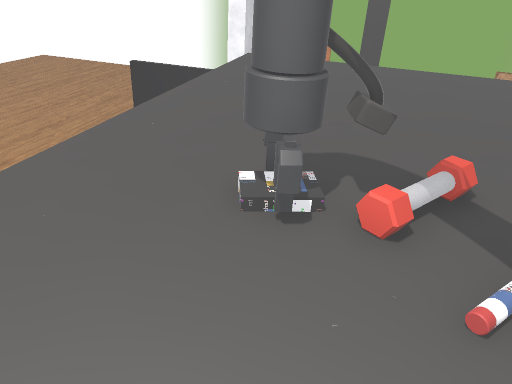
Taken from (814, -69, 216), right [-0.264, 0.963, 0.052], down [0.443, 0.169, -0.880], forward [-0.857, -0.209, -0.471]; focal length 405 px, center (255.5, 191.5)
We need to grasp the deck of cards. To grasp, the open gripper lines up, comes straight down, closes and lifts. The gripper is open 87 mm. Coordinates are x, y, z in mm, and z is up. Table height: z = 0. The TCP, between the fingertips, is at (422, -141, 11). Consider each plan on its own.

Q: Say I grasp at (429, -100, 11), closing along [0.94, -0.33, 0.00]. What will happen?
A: It slips out as the fingers close.

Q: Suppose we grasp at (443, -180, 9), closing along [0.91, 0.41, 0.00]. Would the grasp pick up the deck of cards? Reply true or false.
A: true

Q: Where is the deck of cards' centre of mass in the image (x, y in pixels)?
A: (278, 190)

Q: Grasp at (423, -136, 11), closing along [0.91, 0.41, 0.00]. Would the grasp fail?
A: No.

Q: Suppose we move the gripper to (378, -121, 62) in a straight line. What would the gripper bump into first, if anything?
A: Nothing

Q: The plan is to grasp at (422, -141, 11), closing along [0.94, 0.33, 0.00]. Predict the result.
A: It's held firmly, and lifts cleanly.

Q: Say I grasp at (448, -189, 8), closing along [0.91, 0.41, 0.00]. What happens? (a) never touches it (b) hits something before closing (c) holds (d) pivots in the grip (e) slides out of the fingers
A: a

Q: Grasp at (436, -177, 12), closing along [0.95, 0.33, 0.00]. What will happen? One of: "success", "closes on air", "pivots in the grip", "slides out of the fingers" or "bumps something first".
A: success

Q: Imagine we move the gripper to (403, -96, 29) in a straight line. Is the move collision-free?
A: Yes

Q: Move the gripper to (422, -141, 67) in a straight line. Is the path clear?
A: Yes.

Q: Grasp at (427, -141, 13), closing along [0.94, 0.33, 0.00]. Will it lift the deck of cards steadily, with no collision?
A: Yes

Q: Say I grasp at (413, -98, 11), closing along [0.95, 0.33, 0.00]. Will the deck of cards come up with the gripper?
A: Yes
